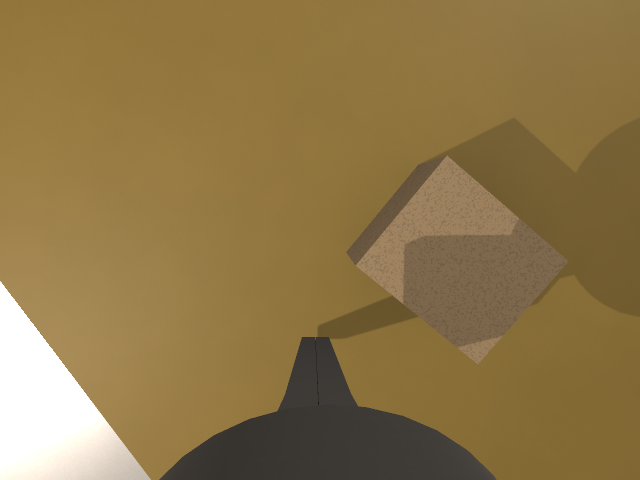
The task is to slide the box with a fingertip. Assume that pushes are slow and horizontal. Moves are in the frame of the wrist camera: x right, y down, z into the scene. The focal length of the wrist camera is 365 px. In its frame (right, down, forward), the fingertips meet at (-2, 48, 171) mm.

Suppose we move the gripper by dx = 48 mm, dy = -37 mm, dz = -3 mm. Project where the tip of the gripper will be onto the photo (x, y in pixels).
(419, 264)

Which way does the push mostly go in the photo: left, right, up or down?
right

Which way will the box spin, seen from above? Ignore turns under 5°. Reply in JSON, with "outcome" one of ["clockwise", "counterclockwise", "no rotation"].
{"outcome": "no rotation"}
